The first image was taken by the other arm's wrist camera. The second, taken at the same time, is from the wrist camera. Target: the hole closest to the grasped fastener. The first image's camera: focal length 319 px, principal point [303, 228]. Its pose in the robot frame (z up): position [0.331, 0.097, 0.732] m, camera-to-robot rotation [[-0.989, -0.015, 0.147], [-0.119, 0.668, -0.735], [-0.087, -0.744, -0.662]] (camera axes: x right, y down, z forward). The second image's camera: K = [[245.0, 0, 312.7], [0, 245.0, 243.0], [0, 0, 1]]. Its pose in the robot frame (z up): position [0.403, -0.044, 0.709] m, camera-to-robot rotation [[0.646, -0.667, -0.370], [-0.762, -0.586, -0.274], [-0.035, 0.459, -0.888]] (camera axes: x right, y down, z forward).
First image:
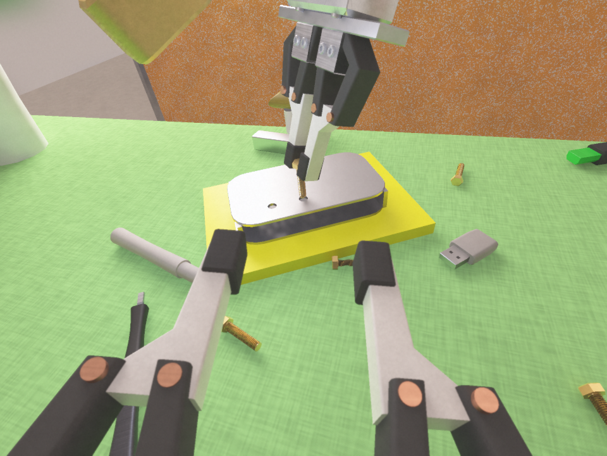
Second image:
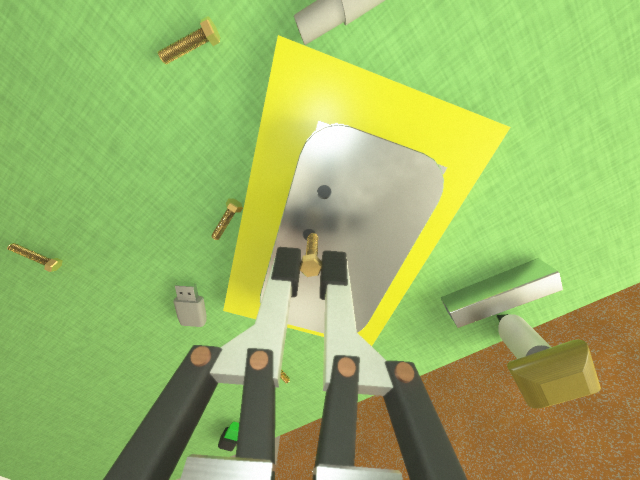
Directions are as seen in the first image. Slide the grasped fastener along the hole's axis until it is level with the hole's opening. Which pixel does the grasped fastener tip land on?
[303, 196]
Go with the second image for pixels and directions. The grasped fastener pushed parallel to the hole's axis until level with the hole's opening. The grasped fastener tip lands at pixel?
[313, 236]
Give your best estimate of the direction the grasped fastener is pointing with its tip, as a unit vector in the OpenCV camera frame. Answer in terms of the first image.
[0.09, 0.74, 0.66]
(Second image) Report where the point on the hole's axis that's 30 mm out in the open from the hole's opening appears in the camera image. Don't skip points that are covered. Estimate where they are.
[305, 270]
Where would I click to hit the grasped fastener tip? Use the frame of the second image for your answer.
[313, 237]
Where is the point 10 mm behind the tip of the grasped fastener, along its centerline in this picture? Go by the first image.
[301, 183]
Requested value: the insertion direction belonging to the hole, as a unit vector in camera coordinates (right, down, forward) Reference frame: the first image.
[0.09, 0.74, 0.66]
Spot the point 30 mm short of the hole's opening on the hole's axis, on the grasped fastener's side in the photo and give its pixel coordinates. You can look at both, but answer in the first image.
[298, 158]
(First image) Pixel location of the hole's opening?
[303, 198]
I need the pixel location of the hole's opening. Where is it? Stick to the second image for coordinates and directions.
[309, 234]
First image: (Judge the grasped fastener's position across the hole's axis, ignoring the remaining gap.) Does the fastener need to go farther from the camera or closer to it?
Closer to the camera, by 2 mm.
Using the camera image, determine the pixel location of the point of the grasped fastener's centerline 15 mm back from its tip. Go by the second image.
[311, 253]
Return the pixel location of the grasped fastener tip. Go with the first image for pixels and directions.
[302, 195]
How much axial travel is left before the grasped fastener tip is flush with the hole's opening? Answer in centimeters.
0.1 cm
